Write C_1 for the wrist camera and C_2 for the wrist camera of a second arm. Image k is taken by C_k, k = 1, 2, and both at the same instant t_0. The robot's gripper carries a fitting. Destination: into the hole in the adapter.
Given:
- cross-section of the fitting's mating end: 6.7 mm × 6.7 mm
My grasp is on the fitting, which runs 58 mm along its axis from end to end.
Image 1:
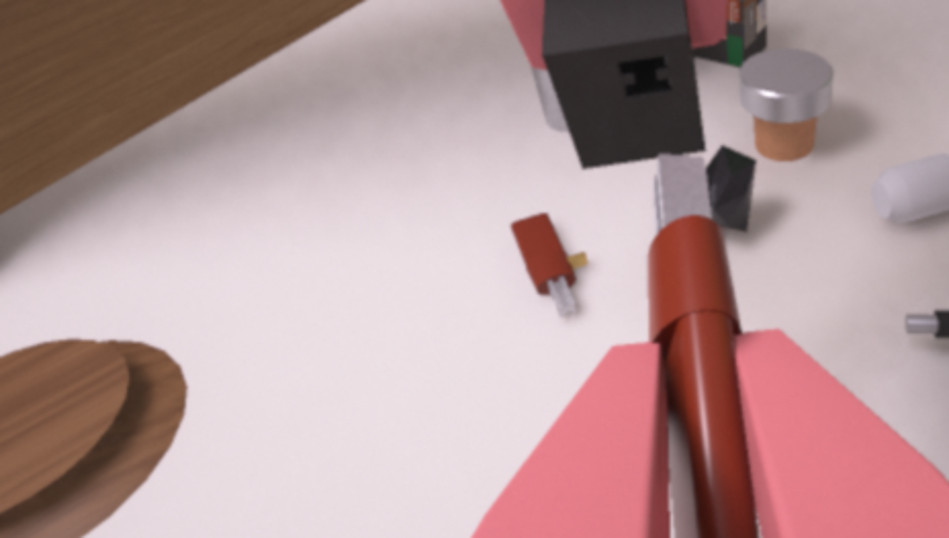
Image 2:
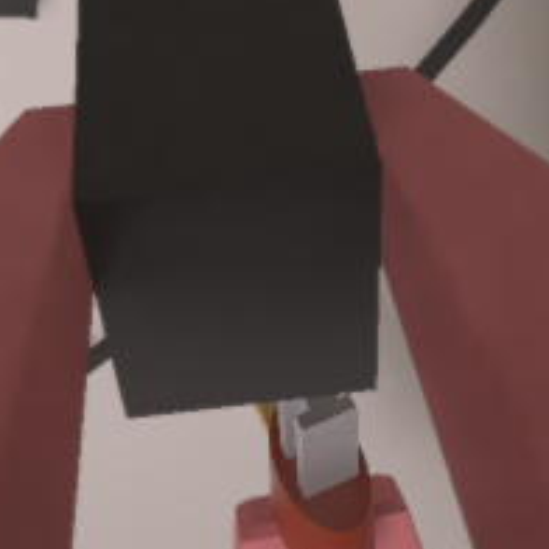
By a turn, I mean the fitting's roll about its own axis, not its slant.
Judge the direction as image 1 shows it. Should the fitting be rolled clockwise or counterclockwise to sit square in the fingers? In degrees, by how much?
Counterclockwise, 13°
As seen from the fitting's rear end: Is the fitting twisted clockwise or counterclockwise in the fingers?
Clockwise
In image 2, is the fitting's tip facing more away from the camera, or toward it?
Toward
